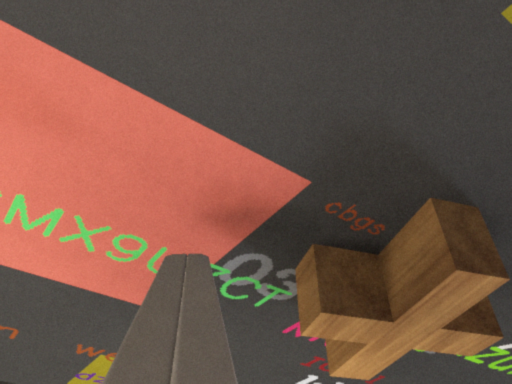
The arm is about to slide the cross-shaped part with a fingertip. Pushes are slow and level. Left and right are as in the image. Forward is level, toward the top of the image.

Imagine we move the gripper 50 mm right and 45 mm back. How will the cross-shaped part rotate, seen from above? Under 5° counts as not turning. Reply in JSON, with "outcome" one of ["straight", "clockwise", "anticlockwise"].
{"outcome": "anticlockwise"}

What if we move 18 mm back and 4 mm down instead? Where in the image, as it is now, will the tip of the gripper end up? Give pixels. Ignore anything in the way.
(195, 277)

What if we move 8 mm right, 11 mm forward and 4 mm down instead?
(216, 220)
